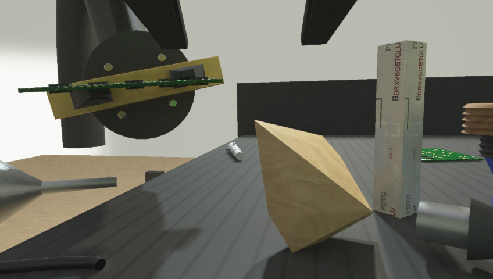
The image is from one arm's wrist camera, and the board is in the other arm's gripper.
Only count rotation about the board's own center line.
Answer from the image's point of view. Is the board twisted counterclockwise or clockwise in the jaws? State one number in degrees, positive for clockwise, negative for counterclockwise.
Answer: +9
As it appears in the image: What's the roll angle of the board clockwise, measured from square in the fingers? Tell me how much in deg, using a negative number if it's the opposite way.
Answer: +9
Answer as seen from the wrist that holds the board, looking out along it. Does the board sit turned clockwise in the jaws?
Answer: No
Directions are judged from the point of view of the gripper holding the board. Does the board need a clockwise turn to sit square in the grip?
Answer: Yes
